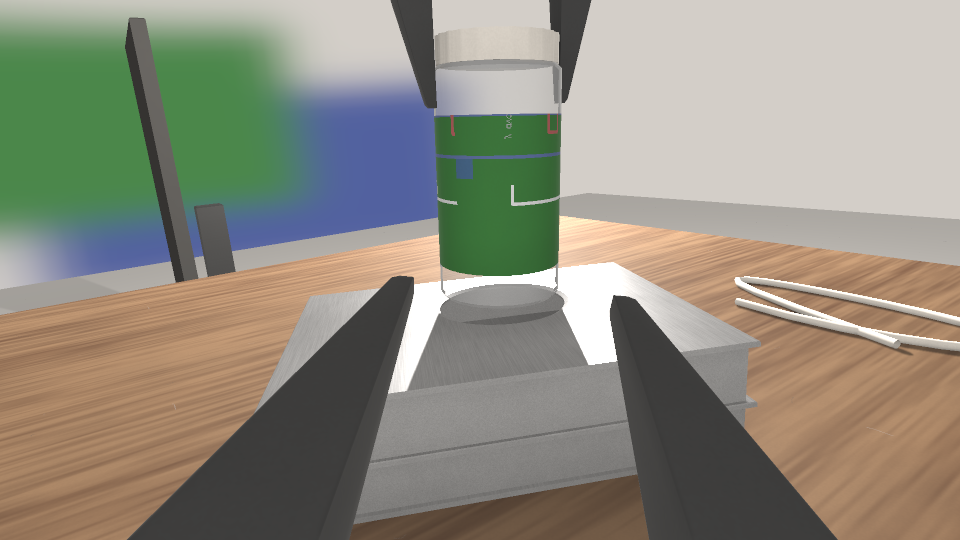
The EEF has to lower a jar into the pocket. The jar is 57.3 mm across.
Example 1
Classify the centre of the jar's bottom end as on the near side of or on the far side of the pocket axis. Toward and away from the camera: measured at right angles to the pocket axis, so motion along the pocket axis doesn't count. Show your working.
Bottom at (499, 290), pocket at (501, 301)
Gap along the axis ≈ 5.0 mm
Pushed straight in, it lands at (499, 300)
Its miss has a component of 1.7 px to the far side
Scale that way ≈ 0.61 px/mm
Offset = 1.7 / 0.61 = 2.8 mm
Answer: far side
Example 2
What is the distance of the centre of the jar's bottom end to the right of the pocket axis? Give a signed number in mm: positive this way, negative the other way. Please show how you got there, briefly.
Bottom at (499, 290), pocket at (501, 301)
Gap along the axis ≈ 5.0 mm
Pushed straight in, it lands at (499, 300)
Its miss has a component of 1.8 px left
Scale that way ≈ 2.03 px/mm
Offset = 1.8 / 2.03 = 0.9 mm
Answer: -0.9
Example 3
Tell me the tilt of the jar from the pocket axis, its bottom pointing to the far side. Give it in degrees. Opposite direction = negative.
1
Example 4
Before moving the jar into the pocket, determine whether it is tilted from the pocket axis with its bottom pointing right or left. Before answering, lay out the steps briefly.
Bottom at (499, 290)
50 mm back along its center line: (498, 188)
If it were straight, that would be at (492, 188)
The difference has a component of 5.5 px right
At about 2.13 px/mm, that's 5.5 / 2.13 = 2.6 mm
Its back end leans asin(2.6 / 50) = 3° that way, so its bottom points left
Answer: left
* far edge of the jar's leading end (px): (498, 275)
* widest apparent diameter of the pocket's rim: 124 px
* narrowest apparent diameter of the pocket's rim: 38 px
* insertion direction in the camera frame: [0.07, 0.97, 0.24]
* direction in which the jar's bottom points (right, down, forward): [0.02, 0.96, 0.26]
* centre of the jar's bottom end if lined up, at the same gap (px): (501, 291)
